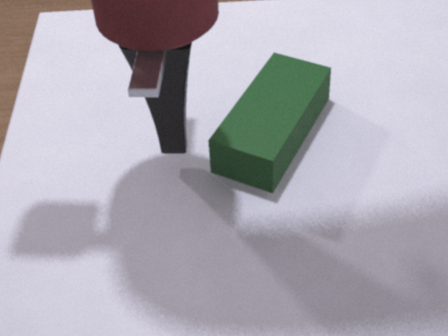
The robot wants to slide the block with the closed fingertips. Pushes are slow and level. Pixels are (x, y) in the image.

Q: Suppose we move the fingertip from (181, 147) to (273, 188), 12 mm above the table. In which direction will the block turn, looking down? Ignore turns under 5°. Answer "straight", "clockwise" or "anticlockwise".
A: anticlockwise

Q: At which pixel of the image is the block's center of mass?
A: (273, 118)
